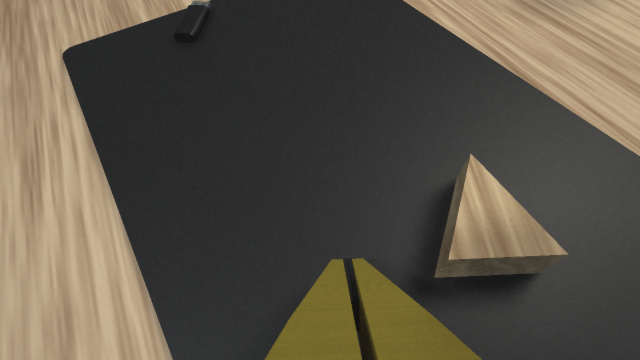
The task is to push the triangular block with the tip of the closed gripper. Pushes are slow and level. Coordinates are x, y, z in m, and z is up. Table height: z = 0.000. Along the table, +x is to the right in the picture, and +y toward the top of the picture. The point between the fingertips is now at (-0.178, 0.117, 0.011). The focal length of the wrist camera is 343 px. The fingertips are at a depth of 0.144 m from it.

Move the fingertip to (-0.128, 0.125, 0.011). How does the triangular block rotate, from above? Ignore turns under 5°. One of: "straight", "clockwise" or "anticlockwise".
anticlockwise
